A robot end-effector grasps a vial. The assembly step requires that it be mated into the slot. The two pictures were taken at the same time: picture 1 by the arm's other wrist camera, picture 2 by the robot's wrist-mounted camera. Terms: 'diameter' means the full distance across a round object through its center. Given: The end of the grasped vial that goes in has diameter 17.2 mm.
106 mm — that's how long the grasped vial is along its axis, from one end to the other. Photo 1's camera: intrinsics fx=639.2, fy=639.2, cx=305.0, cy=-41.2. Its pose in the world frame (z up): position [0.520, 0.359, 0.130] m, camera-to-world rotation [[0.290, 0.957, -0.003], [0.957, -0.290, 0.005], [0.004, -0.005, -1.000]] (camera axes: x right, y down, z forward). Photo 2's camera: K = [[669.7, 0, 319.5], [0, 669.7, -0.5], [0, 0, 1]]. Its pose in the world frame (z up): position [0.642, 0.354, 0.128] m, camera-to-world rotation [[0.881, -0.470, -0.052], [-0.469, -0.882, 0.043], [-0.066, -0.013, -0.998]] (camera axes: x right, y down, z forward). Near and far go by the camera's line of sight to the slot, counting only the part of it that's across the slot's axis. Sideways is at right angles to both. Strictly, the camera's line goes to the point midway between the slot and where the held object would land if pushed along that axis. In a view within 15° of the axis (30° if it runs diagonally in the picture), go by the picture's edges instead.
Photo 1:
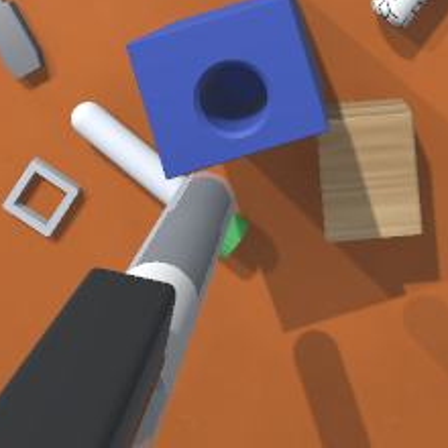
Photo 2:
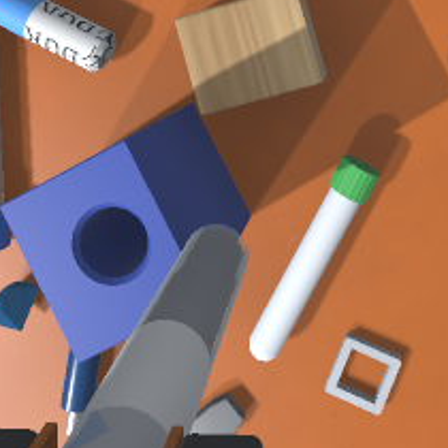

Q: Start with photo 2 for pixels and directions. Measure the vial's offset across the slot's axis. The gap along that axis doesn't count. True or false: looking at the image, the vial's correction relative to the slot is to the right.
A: False
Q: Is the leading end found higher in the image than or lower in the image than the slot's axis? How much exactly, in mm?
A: 2 mm lower
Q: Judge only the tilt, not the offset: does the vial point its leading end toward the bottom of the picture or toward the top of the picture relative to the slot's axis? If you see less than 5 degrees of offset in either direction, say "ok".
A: ok
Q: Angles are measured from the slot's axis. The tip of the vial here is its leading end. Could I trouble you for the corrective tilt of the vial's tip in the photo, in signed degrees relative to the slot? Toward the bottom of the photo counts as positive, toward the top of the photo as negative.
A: +2°
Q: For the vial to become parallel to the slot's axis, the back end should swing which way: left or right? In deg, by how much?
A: 2 degrees left
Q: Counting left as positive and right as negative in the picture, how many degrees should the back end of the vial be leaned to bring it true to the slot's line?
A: 2°
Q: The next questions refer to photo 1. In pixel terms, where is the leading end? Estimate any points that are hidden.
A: (206, 200)
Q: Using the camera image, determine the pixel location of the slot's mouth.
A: (233, 99)
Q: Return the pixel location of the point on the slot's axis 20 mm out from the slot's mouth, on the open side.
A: (224, 116)
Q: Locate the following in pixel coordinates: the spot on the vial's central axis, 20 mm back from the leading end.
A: (191, 232)
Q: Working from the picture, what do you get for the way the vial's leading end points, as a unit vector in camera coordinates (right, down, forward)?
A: [0.03, -0.02, 1.00]
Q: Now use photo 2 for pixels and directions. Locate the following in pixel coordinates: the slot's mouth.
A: (111, 244)
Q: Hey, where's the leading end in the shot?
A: (217, 254)
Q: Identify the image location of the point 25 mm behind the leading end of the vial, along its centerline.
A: (197, 297)
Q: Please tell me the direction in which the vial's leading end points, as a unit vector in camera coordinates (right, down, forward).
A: [0.03, -0.02, 1.00]
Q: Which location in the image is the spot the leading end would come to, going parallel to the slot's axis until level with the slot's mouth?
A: (217, 253)
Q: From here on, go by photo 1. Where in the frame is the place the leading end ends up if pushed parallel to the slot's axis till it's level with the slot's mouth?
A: (206, 199)
